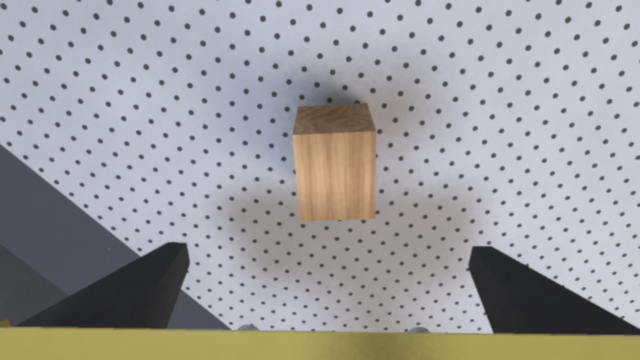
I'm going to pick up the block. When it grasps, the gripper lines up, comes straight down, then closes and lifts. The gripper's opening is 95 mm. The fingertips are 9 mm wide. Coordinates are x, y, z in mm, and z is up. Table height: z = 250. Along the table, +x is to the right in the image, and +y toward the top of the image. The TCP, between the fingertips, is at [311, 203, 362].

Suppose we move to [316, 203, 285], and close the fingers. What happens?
It's held firmly, and lifts cleanly.

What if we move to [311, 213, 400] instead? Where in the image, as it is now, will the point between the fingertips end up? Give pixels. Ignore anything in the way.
[331, 316]

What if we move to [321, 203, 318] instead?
[351, 192]

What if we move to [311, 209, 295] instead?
[328, 156]

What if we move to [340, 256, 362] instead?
[436, 100]
